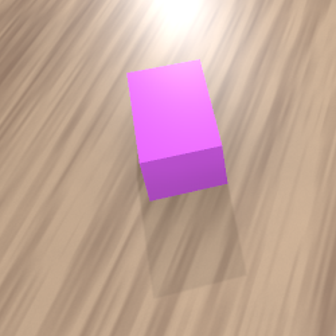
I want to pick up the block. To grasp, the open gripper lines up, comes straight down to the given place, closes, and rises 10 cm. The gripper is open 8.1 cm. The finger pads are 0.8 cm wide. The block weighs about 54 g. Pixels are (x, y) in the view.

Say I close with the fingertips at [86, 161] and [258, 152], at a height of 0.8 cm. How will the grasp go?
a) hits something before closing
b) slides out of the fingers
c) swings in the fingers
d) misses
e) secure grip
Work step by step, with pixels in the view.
Way in: clear.
The fingers overlap it by 1.9 cm from their tips.
Width at the pads: 3.7 cm
Once gripped, the pads press on it about 10° from head-on.
Weight: about 54 g
Center of mass: [176, 127], 1.5 cm horizontally from the middle of where it's gripped
The pads can hold that.
Answer: e
